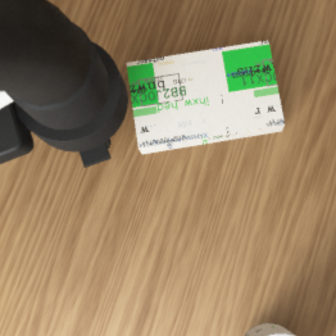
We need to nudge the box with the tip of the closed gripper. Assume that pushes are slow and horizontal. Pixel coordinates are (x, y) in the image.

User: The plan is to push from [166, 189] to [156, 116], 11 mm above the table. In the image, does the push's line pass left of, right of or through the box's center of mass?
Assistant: Left of it

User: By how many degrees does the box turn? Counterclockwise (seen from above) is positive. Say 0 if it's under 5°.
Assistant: -24
